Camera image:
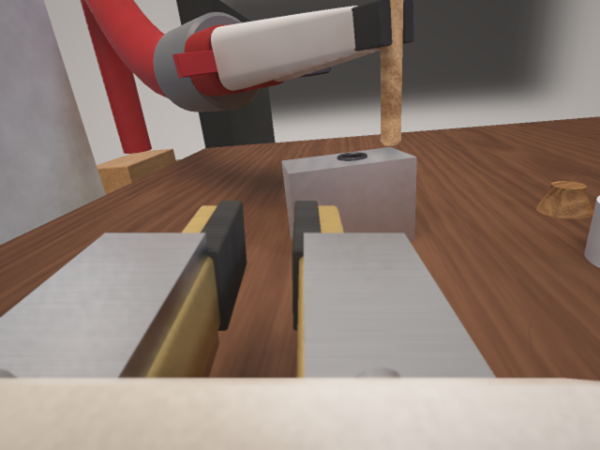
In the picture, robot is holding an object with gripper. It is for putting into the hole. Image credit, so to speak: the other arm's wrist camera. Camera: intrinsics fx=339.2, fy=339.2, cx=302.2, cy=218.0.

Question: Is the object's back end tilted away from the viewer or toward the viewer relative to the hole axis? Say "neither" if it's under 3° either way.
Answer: neither
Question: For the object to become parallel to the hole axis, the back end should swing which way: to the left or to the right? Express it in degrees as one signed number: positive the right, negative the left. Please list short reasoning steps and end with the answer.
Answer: Tip at x=390, y=144
50 mm back along its center line: x=391, y=48
If it were straight, that would be at x=390, y=48
The difference has a component of 0.7 px to the right
At about 1.99 px/mm, that's 0.7 / 1.99 = 0.4 mm
Its back end leans asin(0.4 / 50) = 0° that way
Final answer: 0
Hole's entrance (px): x=352, y=155
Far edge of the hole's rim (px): x=352, y=153
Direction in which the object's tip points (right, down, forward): [0.09, 0.93, 0.37]
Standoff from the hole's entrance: 3.4 mm
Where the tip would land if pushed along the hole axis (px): x=390, y=150
